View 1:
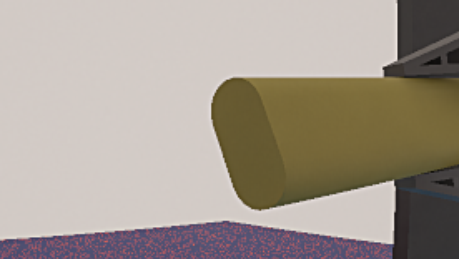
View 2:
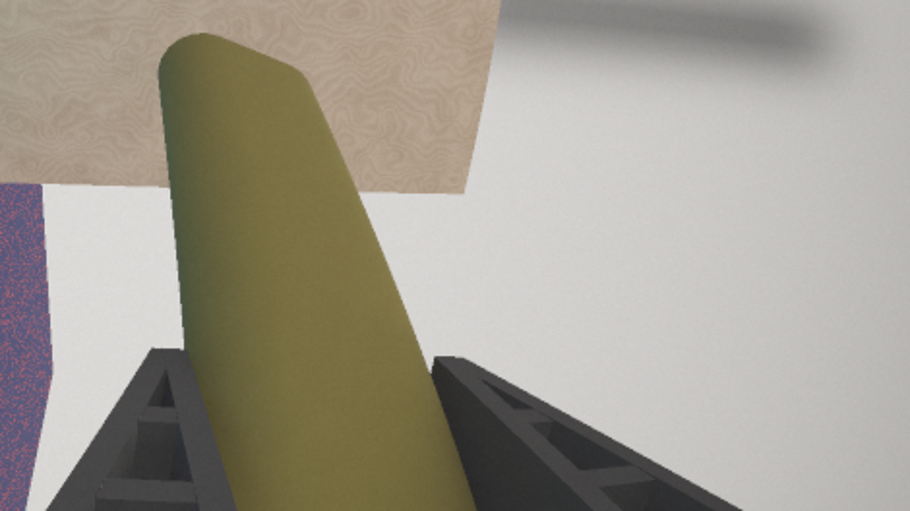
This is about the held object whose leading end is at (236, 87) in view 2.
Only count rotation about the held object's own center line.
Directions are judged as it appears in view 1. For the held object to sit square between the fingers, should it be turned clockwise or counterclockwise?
Clockwise
